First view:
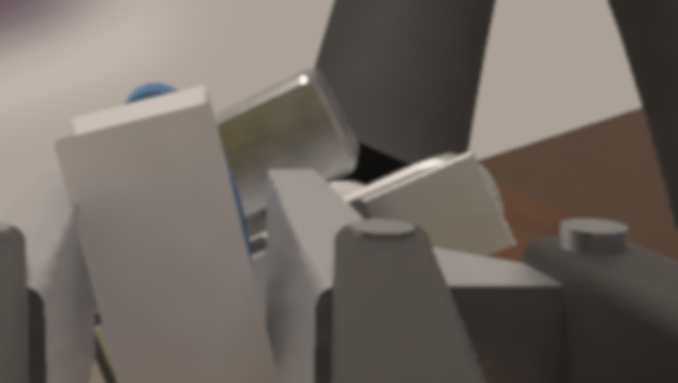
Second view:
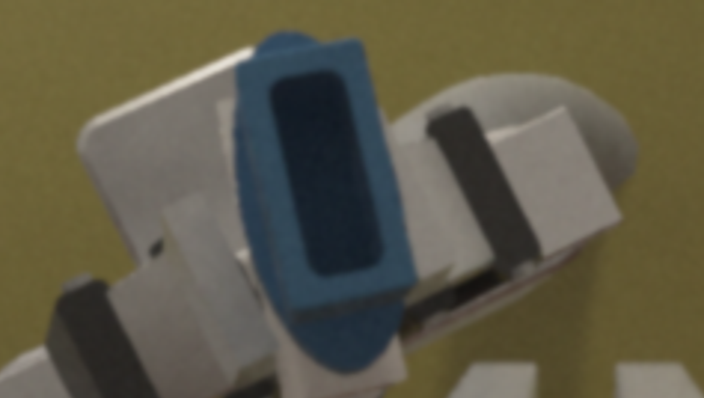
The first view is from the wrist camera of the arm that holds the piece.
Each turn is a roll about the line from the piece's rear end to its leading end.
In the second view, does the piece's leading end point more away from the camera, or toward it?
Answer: toward
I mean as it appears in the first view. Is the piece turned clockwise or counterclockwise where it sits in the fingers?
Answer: counterclockwise
